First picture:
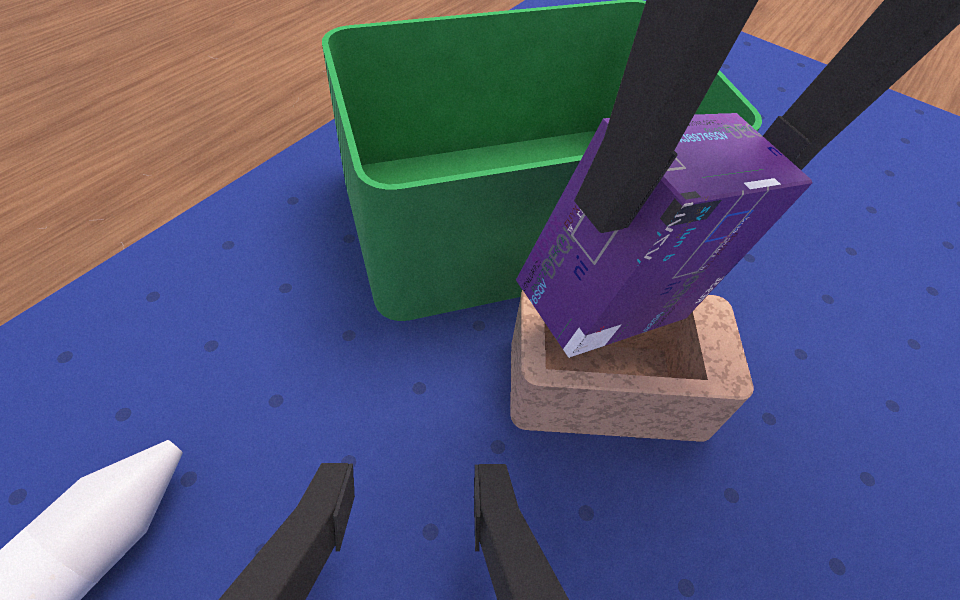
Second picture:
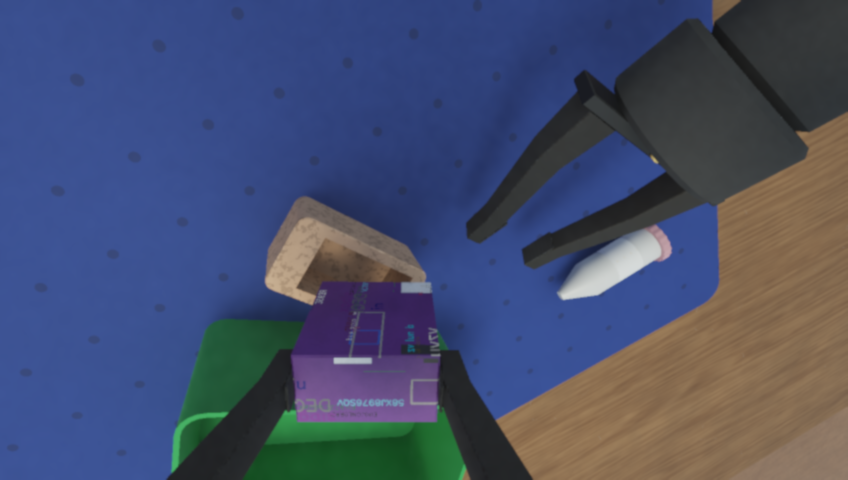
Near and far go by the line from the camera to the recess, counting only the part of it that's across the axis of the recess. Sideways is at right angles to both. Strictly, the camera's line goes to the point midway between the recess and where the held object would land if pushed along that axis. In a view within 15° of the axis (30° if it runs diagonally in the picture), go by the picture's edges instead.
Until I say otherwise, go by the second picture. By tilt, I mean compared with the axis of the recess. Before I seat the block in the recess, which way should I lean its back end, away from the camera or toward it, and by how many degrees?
Away from the camera, by 6.9 degrees.

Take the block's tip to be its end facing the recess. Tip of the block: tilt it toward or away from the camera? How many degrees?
Toward, 6.9°

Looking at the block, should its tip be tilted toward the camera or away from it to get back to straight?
toward

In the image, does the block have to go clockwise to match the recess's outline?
Yes.

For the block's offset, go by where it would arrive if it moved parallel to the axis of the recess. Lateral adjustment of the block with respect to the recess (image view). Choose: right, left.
Left

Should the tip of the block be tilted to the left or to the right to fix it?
The tip should be tilted to the left.

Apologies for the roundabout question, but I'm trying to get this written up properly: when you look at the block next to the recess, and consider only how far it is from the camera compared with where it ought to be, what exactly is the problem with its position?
It's too far from the camera
